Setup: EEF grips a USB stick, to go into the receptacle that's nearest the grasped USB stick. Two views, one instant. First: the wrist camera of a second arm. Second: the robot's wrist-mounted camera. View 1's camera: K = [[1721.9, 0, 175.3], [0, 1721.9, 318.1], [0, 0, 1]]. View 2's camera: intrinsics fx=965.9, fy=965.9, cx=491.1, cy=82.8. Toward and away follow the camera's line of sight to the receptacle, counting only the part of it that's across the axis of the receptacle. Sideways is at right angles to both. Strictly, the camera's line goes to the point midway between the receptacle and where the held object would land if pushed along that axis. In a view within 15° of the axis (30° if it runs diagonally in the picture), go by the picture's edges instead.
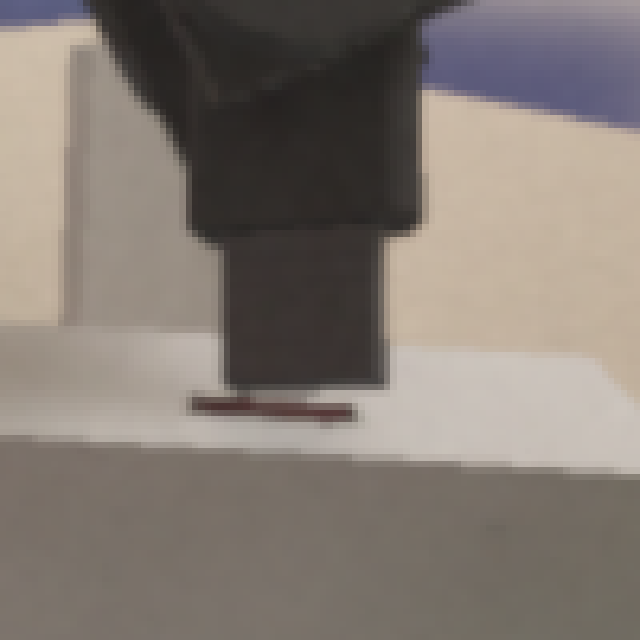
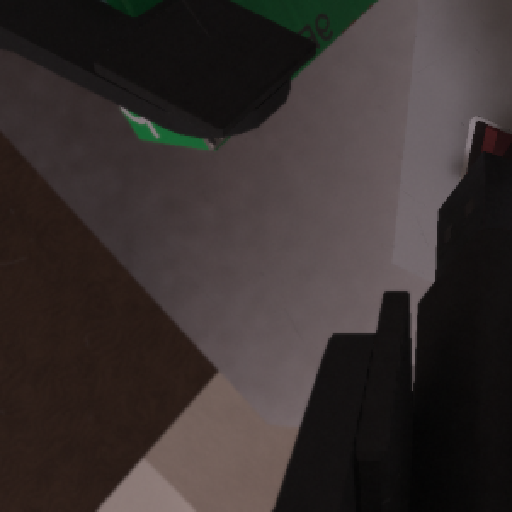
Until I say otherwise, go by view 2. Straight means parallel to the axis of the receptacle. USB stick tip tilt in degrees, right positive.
-24

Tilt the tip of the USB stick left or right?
Right

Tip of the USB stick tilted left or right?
Left

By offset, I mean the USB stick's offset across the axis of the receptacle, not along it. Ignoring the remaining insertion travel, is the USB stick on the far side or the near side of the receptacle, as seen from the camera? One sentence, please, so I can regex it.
It is on the far side.

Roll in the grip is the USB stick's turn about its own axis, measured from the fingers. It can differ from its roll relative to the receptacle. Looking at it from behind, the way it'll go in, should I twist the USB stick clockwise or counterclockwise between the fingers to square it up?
counterclockwise

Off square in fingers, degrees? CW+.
+27°

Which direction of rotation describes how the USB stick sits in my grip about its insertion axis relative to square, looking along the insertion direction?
Clockwise

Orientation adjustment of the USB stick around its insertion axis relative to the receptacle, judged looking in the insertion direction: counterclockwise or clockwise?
counterclockwise
